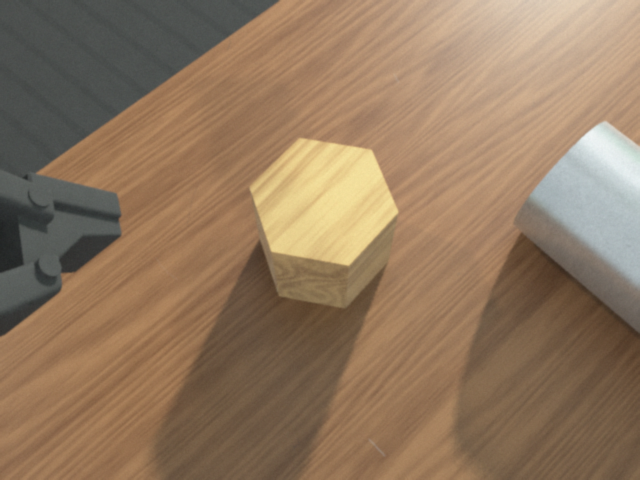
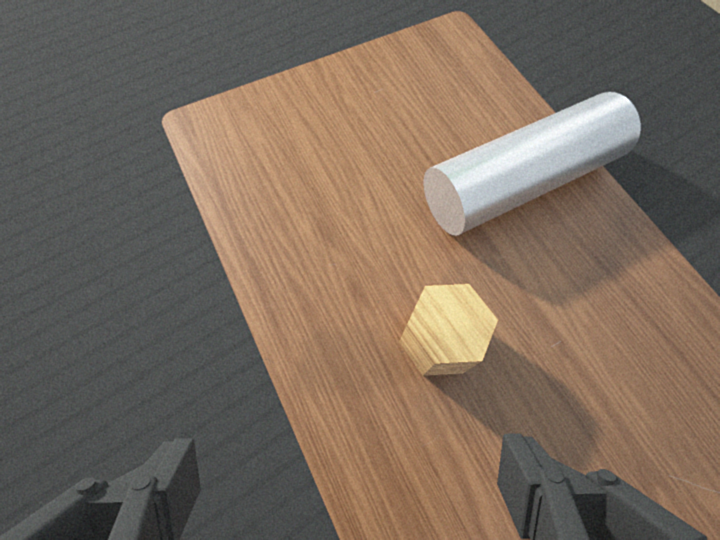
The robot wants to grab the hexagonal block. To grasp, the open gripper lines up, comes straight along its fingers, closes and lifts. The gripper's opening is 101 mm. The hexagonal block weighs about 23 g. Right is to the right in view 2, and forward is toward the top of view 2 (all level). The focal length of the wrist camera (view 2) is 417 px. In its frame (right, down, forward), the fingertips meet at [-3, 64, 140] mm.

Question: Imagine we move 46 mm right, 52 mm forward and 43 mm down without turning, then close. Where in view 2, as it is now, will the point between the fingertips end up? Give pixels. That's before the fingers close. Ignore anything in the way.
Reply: [447, 339]

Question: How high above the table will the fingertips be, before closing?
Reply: 20 mm

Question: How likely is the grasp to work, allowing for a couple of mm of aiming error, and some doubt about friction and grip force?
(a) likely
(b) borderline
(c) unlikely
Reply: a
